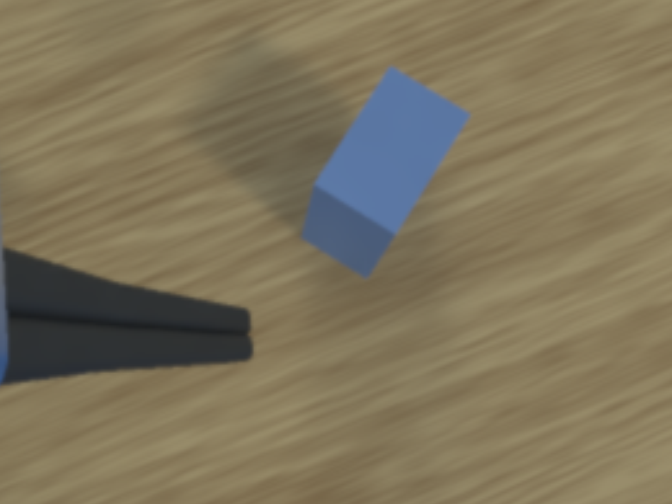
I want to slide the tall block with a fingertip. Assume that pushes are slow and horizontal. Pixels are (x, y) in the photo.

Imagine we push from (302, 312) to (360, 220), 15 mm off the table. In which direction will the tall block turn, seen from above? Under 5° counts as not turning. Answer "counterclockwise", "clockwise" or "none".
none

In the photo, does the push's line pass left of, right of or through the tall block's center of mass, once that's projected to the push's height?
Through it

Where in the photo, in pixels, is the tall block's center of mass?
(377, 182)

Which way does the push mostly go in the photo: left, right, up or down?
up
